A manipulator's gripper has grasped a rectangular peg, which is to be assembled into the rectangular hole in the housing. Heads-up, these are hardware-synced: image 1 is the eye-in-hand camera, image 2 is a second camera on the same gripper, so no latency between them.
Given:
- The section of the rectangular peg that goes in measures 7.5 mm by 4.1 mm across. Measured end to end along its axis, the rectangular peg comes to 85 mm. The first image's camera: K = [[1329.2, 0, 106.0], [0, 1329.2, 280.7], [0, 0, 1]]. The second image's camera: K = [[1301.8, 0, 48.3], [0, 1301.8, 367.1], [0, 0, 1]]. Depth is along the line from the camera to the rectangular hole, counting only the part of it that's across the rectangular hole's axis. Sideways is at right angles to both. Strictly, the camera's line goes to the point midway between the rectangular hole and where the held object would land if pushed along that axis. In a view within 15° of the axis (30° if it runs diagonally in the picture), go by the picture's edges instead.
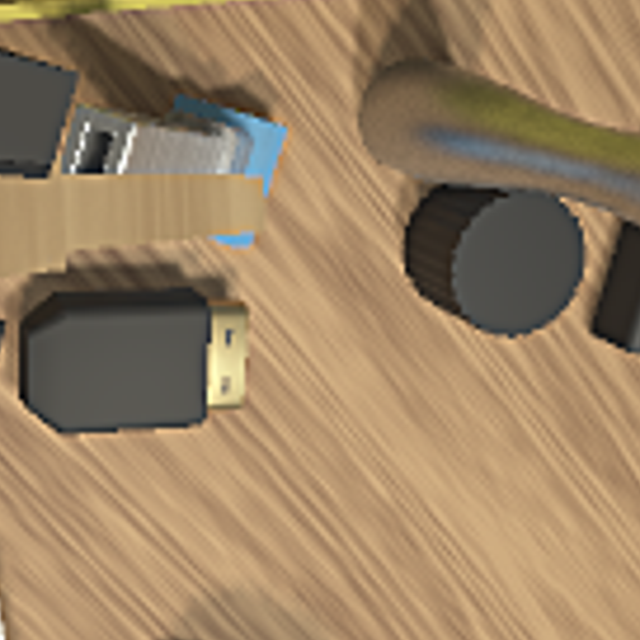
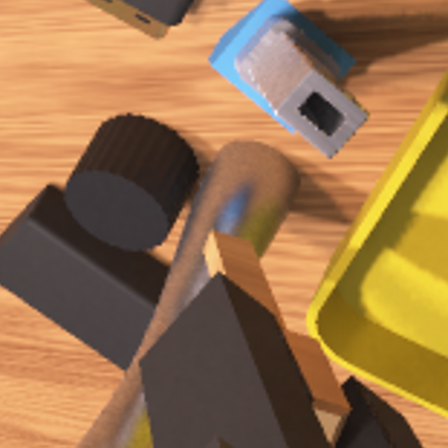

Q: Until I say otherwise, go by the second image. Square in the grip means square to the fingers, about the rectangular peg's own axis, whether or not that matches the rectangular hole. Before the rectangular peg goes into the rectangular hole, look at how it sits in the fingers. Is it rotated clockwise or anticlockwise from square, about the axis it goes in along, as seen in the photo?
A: It's rotated anticlockwise from square.
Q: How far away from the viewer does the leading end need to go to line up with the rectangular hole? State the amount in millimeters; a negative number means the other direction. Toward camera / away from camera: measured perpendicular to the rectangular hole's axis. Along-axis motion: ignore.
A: -11.6
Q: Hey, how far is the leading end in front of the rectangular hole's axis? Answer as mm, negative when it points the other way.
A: -11.6
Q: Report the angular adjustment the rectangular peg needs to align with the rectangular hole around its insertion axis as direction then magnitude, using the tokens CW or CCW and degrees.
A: CW 21
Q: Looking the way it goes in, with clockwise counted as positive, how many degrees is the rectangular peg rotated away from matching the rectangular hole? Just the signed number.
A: -21
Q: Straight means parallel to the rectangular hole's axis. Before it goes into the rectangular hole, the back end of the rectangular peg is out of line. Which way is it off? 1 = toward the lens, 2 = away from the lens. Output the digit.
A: 1
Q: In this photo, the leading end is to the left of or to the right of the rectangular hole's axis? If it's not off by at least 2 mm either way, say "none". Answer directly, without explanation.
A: Left
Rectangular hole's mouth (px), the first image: [92, 156]
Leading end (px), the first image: [250, 204]
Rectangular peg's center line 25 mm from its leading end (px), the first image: [172, 208]
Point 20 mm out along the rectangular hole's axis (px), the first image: [27, 148]
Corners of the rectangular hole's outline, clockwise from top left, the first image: [86, 126], [113, 134], [97, 186], [71, 177]
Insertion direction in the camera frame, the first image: [0.42, -0.03, 0.90]
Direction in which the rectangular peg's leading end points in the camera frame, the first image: [0.47, -0.07, 0.88]
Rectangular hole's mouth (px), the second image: [322, 114]
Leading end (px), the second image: [227, 246]
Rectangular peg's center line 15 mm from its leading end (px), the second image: [235, 269]
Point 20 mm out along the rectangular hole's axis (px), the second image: [344, 142]
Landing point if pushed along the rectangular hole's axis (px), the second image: [224, 236]
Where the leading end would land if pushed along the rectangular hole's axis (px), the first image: [264, 205]
